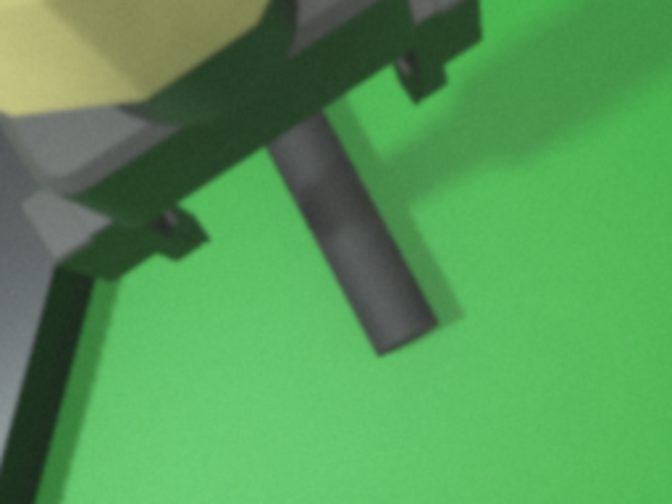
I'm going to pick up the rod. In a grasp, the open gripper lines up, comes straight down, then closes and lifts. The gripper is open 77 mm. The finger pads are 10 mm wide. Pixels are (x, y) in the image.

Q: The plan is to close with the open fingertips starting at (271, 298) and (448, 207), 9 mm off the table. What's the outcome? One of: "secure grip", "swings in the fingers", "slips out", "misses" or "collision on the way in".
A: secure grip
